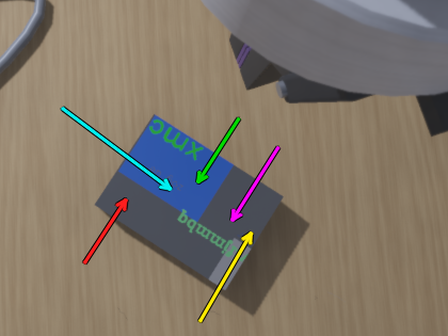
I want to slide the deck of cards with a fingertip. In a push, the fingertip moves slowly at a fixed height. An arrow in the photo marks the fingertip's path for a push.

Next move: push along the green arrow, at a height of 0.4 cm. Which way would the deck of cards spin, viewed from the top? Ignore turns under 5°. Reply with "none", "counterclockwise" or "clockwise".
none
